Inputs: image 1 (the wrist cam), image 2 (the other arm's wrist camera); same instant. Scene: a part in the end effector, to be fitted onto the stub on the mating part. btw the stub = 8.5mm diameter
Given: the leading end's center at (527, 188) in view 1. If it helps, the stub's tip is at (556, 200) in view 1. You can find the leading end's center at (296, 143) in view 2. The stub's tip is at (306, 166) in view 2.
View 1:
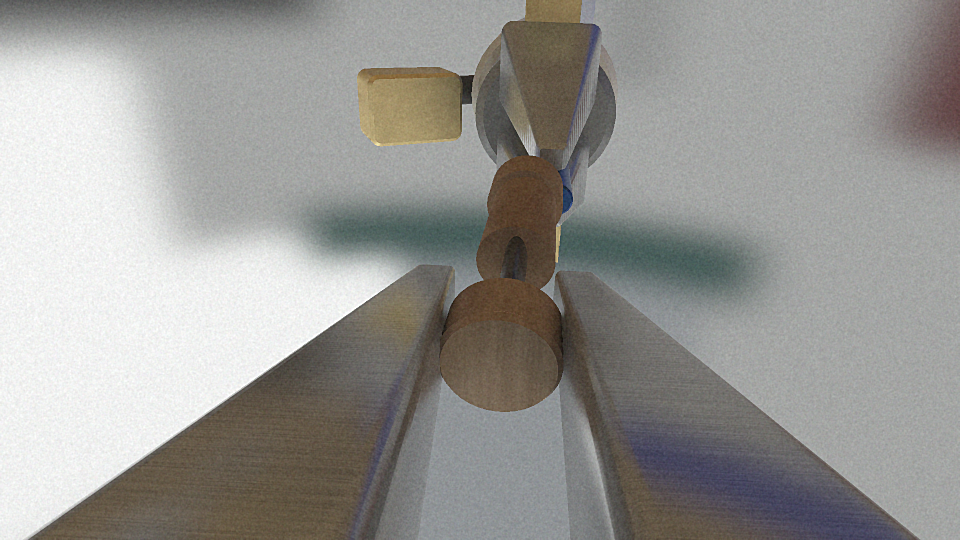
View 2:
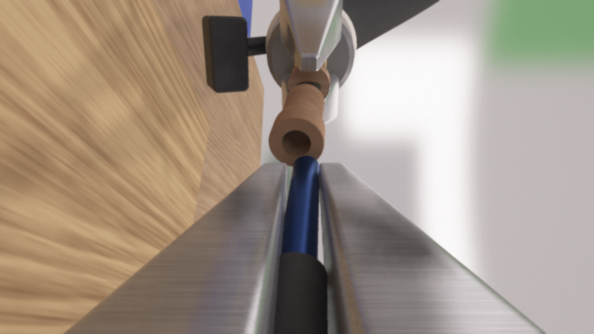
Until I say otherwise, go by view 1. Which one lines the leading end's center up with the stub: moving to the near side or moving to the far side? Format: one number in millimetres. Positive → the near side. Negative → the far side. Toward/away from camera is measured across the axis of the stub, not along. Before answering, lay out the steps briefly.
View 1: leading end at (527, 188), stub at (556, 200)
View 2: leading end at (296, 143), stub at (306, 166)
Let g be the gap along the axis, d the offset away from view 1's camera, and s the offset to the right in view 1
s ≈ -7.1 mm
In view 1 it looks -3.4 mm out along the axis: 0.38 g + 0.92 d + 0.06 s = -3.4
In view 2 it looks 6.9 mm out along the axis: 0.48 g - 0.88 s = 6.9
Solving: g = 1.4 mm, d = -3.8 mm
Answer: -3.8

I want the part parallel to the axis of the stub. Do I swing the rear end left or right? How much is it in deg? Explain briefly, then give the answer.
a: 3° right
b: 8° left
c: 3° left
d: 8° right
Leading end at (527, 188)
50 mm back along its center line: (508, 303)
If it were straight, that would be at (521, 297)
The difference has a component of 12.8 px left
At about 5.86 px/mm, that's 12.8 / 5.86 = 2.2 mm
Its rear end leans asin(2.2 / 50) = 3° that way, so its leading end points right
Answer: a

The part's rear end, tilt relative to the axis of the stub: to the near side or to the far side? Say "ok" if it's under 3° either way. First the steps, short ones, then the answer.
Leading end at (527, 188)
50 mm back along its center line: (508, 303)
If it were straight, that would be at (521, 297)
The difference has a component of 6.6 px to the far side
At about 4.95 px/mm, that's 6.6 / 4.95 = 1.3 mm
Its rear end leans asin(1.3 / 50) = 1° that way, so its leading end points to the near side
Answer: ok
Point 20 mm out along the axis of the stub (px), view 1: (558, 235)
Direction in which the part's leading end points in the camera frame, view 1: [0.12, -0.51, 0.85]
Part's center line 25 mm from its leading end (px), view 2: (302, 113)
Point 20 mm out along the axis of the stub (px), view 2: (308, 140)
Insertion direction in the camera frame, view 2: [-0.06, 0.47, -0.88]
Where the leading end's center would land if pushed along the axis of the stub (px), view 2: (295, 145)
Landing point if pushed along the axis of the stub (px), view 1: (527, 186)
